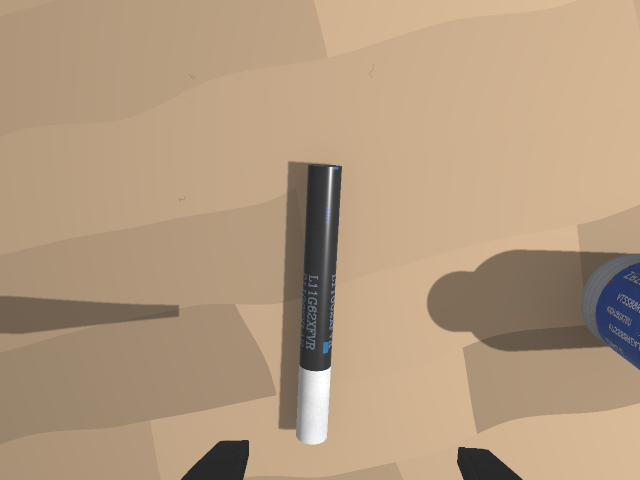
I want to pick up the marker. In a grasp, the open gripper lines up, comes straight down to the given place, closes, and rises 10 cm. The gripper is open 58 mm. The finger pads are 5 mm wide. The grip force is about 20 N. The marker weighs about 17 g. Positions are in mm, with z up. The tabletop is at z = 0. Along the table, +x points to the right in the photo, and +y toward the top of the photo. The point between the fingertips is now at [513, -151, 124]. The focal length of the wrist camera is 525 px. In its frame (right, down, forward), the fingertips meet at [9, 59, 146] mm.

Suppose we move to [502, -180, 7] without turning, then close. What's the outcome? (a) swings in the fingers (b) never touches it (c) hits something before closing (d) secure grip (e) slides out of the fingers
d

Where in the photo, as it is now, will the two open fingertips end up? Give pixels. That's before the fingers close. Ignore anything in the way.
[262, 362] and [376, 366]

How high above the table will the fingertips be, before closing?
7 mm
